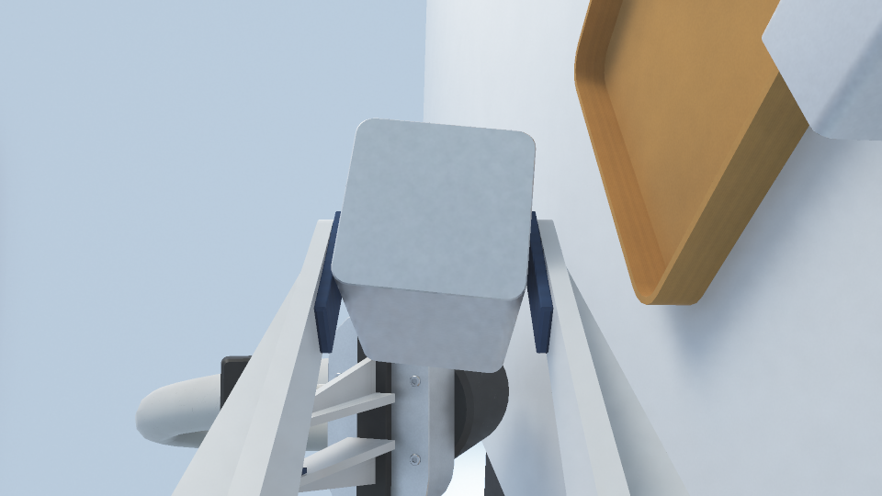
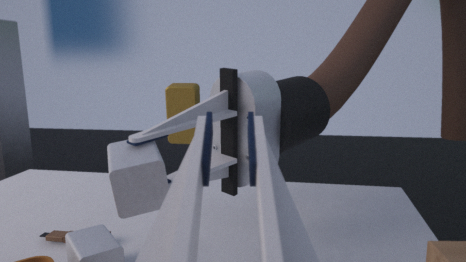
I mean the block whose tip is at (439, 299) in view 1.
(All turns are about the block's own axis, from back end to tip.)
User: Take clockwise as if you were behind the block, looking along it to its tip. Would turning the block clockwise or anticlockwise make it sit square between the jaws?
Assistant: anticlockwise
